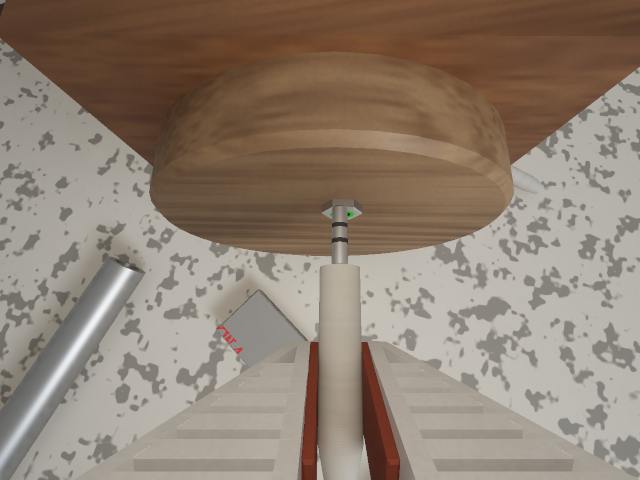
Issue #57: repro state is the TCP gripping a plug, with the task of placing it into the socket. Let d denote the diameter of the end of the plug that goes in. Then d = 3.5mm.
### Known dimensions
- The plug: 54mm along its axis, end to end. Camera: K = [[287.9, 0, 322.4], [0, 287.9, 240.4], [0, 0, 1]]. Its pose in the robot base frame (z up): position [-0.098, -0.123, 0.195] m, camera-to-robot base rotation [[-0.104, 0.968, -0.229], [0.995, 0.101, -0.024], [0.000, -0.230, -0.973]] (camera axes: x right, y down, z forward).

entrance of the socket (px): (342, 214)
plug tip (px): (339, 206)
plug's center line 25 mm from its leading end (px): (339, 320)
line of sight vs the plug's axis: 68°
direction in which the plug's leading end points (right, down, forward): [0.01, -0.97, 0.26]

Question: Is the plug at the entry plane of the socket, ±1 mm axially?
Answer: yes
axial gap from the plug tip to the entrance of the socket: 0 mm
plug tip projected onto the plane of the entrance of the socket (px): (339, 206)
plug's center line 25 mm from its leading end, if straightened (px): (340, 320)

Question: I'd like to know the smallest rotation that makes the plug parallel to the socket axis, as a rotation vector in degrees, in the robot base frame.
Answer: [0, 2, 0]

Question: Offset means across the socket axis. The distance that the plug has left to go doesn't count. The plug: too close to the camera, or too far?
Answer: Too close

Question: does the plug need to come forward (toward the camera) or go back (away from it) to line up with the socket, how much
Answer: back, 6 mm

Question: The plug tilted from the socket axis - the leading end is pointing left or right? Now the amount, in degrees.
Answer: 0°

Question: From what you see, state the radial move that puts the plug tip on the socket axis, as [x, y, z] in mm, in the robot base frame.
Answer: [-0.1, 0.9, -6.0]

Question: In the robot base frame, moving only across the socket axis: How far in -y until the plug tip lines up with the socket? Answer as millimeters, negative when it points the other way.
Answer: -1

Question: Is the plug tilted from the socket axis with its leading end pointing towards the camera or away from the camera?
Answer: away

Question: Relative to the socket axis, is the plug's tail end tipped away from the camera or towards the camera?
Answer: towards

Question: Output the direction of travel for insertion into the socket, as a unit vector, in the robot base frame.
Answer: [-1.00, -0.10, 0.00]
